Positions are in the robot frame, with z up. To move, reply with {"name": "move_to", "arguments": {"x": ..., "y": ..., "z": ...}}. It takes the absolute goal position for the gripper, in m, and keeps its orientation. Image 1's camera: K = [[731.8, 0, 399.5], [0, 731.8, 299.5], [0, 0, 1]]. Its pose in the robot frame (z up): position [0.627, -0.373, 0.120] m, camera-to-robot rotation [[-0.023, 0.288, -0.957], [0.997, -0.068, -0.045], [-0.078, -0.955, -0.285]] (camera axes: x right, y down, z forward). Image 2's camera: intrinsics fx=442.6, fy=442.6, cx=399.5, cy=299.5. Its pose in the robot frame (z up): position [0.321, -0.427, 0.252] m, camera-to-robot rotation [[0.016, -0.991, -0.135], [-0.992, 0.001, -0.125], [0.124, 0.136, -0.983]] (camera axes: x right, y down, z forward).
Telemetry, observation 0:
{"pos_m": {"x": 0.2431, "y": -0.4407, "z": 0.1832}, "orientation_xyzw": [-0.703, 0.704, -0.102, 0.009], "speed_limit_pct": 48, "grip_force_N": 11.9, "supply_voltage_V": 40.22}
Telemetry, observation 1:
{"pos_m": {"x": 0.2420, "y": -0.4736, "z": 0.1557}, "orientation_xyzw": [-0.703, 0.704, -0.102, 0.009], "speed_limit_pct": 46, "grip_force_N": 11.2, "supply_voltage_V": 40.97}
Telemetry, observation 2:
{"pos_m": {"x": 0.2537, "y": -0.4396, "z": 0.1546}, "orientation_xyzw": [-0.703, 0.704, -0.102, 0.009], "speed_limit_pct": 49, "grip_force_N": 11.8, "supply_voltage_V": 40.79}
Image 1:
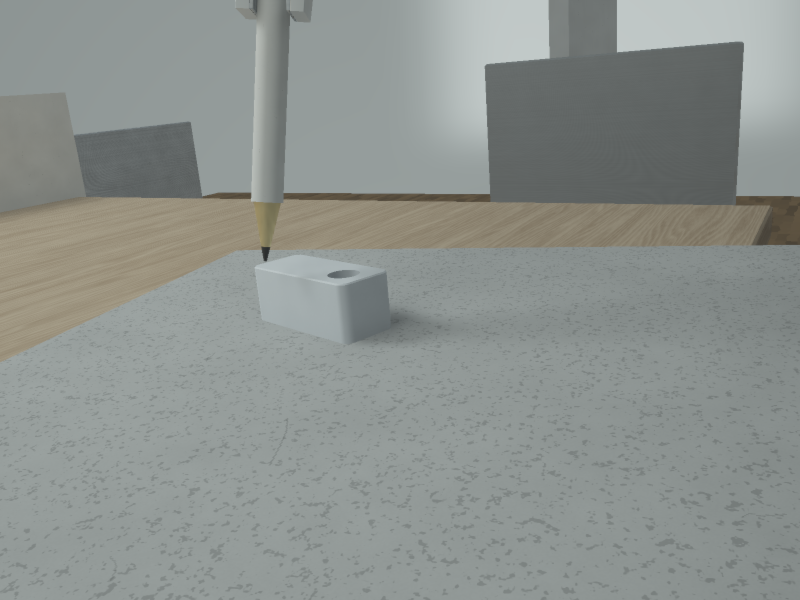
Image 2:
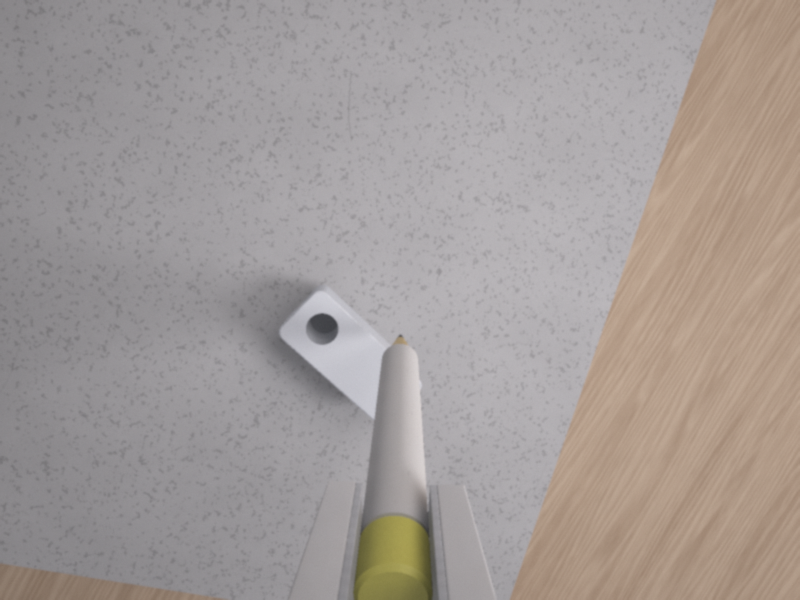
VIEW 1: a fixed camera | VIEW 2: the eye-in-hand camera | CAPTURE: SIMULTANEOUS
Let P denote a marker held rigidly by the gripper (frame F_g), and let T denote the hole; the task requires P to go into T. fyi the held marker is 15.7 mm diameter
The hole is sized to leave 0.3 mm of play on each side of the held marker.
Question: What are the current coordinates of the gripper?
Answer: {"x": 0.2537, "y": -0.4396, "z": 0.1546}
